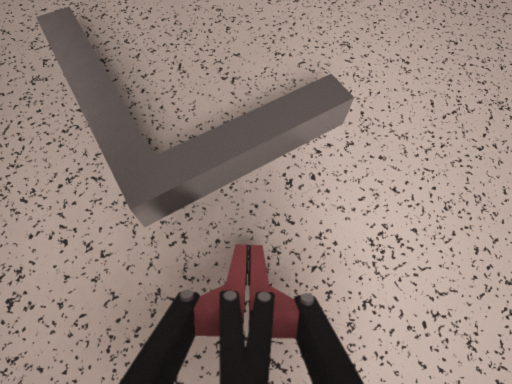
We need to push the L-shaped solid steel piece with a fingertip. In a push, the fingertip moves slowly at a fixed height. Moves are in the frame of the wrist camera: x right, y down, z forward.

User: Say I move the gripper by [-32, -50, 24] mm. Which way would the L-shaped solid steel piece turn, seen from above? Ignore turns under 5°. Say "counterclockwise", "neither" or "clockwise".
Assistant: neither

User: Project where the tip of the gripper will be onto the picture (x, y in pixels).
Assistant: [190, 155]
